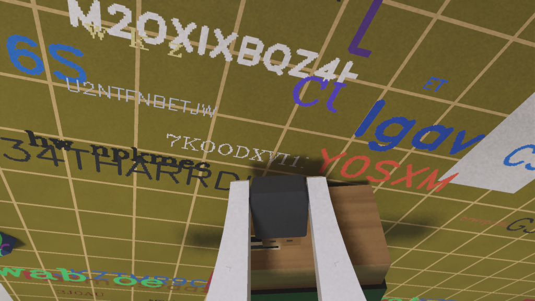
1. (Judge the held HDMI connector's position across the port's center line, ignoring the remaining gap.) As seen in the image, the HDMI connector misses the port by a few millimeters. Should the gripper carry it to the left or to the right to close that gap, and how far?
To the left, 8.4 mm

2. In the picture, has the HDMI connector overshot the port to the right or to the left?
It has overshot to the right.

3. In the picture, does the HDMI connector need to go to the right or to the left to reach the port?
It needs to go to the left.
